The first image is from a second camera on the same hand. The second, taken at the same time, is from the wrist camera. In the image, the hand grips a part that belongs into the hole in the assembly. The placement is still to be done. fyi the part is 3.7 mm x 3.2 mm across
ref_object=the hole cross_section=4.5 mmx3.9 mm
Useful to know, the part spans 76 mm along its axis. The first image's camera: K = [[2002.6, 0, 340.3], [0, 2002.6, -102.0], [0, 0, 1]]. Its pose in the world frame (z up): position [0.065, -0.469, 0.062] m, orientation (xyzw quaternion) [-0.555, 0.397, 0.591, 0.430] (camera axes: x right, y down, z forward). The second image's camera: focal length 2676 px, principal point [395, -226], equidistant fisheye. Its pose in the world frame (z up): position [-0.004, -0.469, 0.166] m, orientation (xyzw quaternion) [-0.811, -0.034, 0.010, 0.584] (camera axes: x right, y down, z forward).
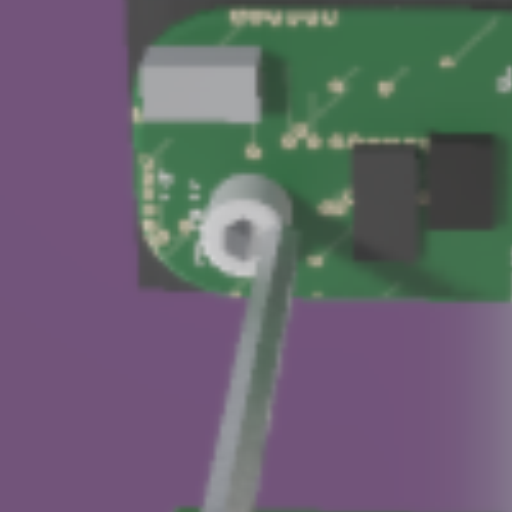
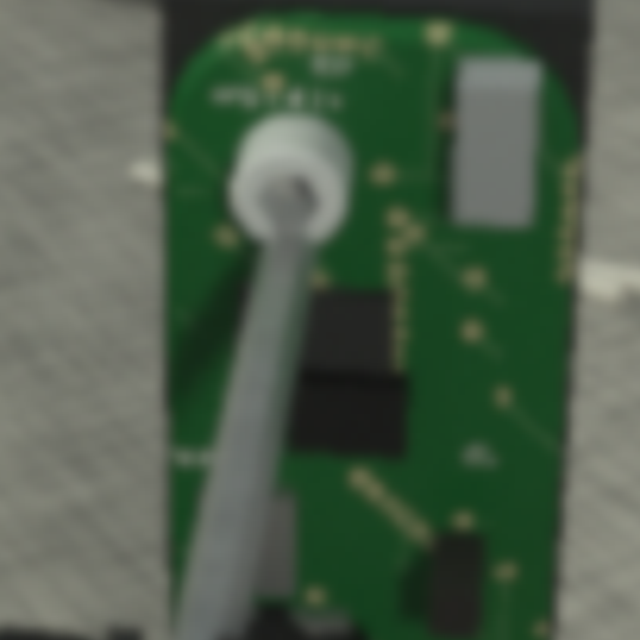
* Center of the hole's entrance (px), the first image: [244, 240]
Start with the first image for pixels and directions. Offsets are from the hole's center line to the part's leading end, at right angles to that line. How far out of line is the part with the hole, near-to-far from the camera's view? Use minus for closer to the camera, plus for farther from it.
-1.0 mm
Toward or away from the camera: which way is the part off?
Toward the camera
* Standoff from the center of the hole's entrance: 0.1 mm
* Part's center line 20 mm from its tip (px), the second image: [257, 403]
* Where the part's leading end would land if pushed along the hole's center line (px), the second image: [291, 246]
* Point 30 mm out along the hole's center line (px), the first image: [198, 432]
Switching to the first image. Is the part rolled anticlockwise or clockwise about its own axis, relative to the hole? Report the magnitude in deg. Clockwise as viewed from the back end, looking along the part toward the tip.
Unclear from this view: probably between 12° clockwise and 17° anticlockwise. I'd look again from closer, or from another side.
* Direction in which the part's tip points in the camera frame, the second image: [0.07, -0.31, 0.95]
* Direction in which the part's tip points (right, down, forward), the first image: [0.07, -0.31, 0.95]
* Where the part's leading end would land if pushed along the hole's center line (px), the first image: [282, 238]
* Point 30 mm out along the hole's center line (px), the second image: [233, 443]
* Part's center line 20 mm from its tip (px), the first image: [258, 360]
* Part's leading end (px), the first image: [282, 239]
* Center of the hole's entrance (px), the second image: [288, 201]
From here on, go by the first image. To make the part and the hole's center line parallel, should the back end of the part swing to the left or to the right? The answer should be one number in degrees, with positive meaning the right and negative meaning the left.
0
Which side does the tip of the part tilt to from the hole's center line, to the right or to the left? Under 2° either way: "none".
none
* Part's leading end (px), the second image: [290, 247]
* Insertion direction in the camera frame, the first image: [0.07, -0.31, 0.95]
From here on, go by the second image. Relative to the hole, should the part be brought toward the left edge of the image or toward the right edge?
It should be brought toward the left edge.
